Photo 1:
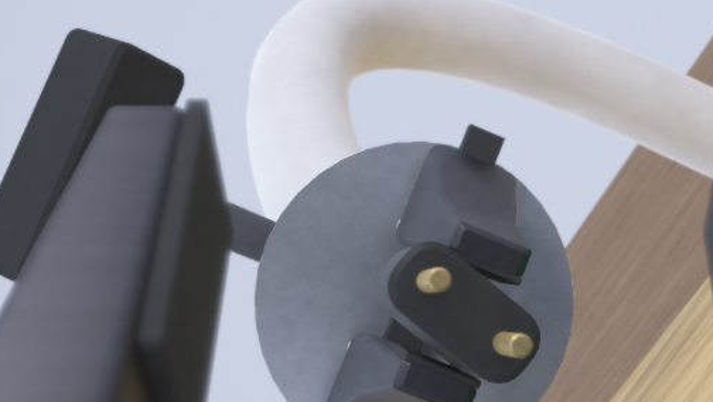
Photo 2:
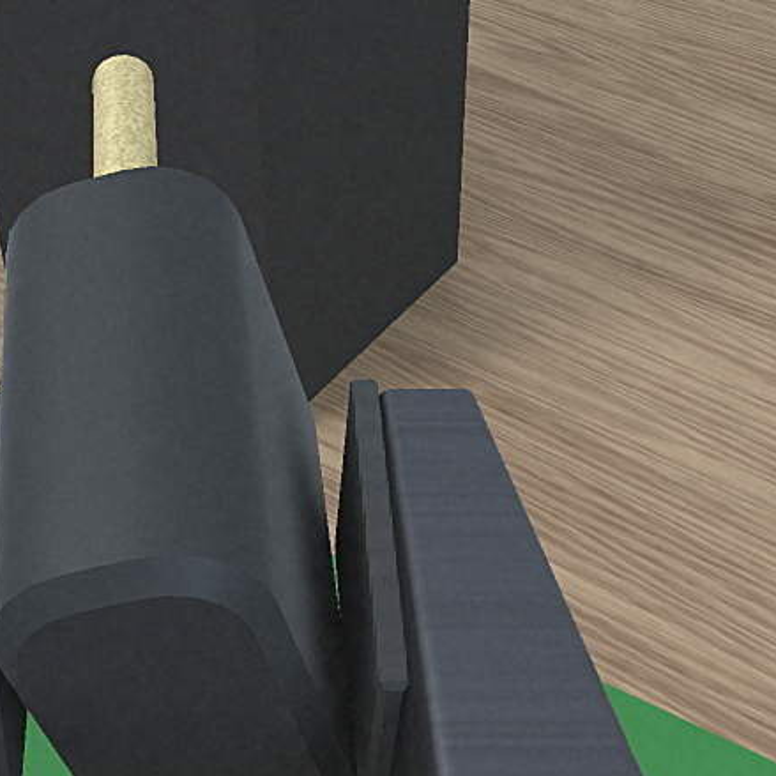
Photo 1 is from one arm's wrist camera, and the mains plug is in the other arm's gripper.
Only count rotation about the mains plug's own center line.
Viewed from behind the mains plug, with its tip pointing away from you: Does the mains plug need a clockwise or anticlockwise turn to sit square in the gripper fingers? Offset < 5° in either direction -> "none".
clockwise
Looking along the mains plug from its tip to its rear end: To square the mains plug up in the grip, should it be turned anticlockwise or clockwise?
anticlockwise
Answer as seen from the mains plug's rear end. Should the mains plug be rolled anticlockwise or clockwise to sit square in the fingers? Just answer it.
clockwise
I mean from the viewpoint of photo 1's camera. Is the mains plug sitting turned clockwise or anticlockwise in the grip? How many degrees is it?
clockwise, 17°
